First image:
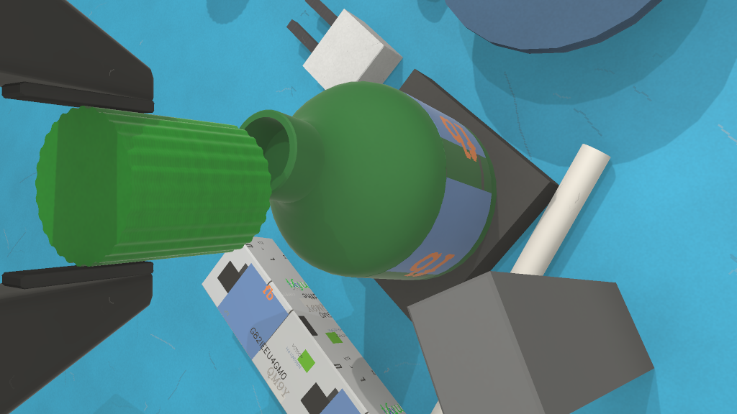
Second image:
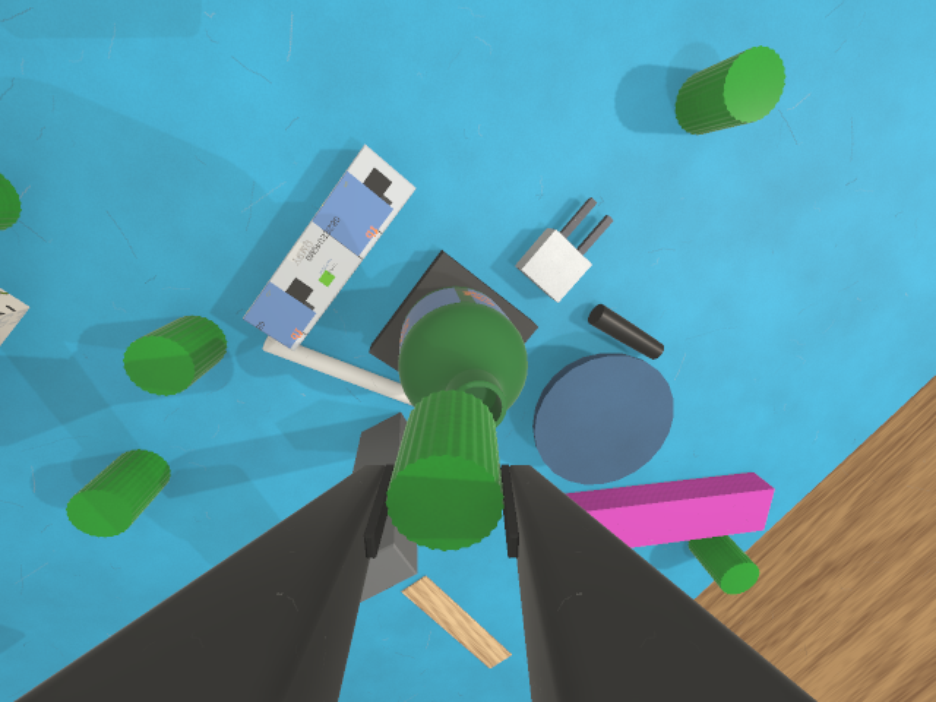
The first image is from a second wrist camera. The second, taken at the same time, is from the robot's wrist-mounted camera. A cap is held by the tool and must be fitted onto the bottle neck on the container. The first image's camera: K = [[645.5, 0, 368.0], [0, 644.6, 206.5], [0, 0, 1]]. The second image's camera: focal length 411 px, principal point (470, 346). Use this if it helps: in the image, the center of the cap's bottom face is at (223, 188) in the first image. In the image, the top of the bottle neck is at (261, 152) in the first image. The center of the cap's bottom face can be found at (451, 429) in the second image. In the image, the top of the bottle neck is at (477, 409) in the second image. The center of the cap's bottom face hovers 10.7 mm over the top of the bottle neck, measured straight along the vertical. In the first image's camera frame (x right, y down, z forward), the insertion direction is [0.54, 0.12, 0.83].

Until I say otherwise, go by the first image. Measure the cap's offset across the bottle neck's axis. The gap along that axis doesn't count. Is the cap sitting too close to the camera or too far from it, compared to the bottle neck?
Too close
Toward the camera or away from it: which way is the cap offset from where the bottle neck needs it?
Toward
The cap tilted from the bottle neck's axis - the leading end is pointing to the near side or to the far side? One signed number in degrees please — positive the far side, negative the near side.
1.6
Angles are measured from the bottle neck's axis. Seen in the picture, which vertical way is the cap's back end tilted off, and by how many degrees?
Down, 7.4°
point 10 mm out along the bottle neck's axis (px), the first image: (228, 143)
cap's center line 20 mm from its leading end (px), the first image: (140, 187)
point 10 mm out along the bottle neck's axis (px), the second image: (482, 425)
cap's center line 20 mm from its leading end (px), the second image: (447, 472)
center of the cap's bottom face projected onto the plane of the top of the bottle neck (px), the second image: (448, 412)
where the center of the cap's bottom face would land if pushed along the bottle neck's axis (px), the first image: (258, 195)
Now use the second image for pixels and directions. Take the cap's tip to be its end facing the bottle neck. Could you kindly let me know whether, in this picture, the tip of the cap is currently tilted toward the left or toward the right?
The tip is tilted toward the right.
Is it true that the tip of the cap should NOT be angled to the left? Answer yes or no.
no
